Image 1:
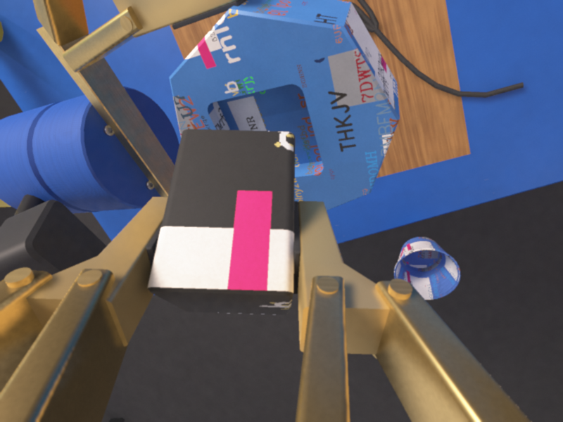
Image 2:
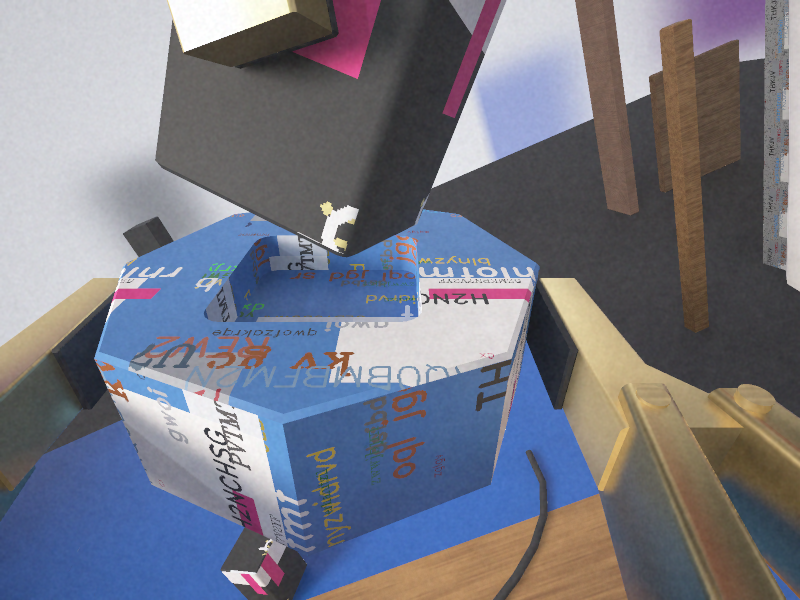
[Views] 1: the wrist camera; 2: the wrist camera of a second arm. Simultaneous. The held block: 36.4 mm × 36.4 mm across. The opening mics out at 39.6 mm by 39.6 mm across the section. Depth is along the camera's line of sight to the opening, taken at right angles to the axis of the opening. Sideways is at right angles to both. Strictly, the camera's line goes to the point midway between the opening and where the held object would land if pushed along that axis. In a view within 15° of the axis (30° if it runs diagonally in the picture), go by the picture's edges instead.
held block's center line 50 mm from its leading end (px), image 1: (229, 301)
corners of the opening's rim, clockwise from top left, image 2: (259, 235), (415, 235), (423, 322), (195, 322)
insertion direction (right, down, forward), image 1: [0.23, -0.70, 0.68]
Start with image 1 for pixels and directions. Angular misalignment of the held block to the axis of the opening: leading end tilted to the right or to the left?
left
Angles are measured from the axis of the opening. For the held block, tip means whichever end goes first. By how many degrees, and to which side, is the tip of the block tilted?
17° to the left
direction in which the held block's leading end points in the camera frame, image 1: [0.03, -0.90, 0.44]
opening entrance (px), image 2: (326, 270)
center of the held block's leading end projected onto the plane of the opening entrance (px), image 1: (256, 138)
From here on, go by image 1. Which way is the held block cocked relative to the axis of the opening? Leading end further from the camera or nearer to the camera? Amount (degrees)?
nearer, 12°
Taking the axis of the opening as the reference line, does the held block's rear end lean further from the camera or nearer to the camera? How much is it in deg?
further, 12°
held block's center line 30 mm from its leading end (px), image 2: (354, 22)
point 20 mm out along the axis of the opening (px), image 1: (252, 170)
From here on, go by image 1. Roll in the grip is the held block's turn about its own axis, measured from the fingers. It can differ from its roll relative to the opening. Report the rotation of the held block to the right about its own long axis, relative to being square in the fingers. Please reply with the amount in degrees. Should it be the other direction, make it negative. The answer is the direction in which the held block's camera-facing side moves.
0
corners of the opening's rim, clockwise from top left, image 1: (203, 104), (300, 81), (325, 173), (243, 183)
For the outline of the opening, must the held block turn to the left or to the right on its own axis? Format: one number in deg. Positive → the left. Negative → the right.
21
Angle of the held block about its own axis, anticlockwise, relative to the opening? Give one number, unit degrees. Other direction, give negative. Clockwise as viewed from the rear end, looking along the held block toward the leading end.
-21
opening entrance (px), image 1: (267, 140)
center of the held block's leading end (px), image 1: (244, 162)
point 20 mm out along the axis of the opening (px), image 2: (317, 176)
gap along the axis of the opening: 16.8 mm
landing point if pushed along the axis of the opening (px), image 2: (314, 279)
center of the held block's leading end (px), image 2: (305, 199)
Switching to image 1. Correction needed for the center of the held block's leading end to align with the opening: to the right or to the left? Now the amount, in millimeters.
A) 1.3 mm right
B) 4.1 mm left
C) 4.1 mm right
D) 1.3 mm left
C
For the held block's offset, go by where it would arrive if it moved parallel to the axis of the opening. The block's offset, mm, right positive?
-4.1 mm
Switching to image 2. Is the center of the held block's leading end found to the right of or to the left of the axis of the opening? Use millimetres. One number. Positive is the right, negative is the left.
-2.6
